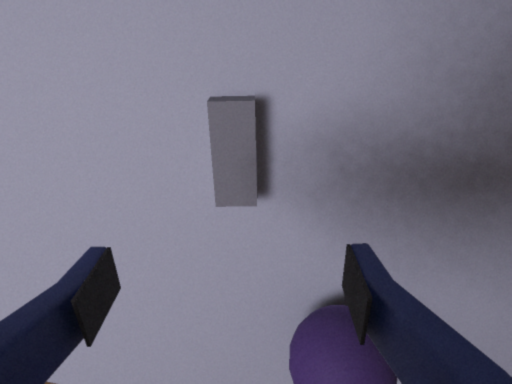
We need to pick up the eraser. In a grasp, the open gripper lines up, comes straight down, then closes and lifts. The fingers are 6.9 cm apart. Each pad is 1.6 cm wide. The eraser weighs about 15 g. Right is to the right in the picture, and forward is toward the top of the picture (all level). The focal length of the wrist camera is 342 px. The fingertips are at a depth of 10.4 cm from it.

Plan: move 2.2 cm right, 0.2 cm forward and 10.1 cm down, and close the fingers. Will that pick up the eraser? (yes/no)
no

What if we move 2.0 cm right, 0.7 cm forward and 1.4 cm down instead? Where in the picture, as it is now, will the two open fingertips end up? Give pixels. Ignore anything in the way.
(187, 224) and (396, 222)

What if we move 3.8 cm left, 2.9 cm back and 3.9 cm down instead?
(76, 262) and (231, 260)

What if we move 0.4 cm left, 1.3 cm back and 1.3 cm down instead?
(126, 274) and (321, 272)
